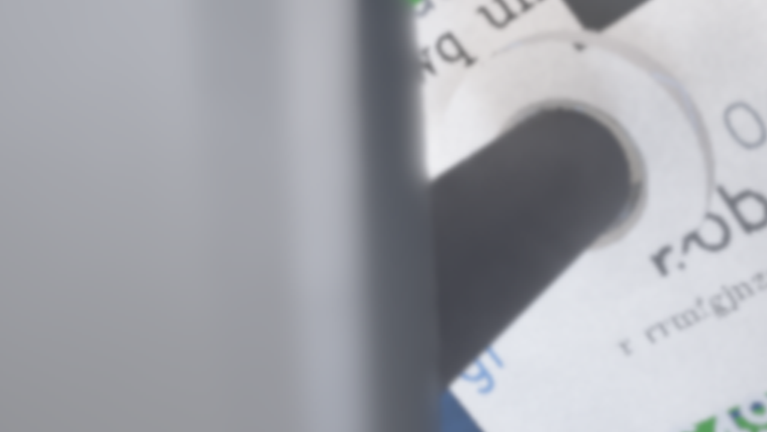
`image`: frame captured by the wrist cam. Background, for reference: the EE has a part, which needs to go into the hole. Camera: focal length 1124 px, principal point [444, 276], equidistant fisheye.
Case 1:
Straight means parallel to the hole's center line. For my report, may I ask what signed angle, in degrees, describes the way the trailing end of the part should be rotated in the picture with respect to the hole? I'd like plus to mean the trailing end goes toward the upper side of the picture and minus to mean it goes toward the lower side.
-5°
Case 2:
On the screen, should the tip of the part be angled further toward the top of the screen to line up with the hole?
Yes
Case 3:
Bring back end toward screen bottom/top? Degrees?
Toward screen bottom, 5°
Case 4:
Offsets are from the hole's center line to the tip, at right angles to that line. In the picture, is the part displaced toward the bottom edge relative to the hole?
No
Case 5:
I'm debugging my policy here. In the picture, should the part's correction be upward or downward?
Downward
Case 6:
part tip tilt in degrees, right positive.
4
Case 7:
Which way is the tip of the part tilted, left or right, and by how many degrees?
Right, 4 degrees
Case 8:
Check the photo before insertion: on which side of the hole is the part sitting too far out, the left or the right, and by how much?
The right, 1.0 mm
